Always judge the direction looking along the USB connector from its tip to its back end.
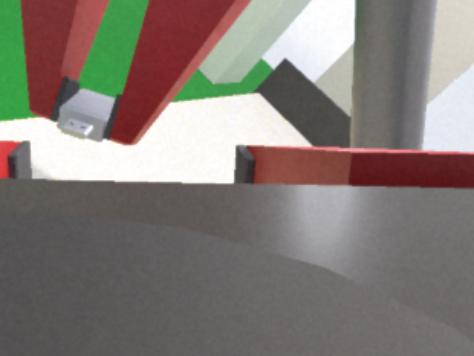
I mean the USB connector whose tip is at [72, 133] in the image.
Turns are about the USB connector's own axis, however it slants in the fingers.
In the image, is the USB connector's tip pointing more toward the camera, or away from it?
Toward
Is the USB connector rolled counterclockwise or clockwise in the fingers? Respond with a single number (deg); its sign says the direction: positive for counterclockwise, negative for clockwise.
1
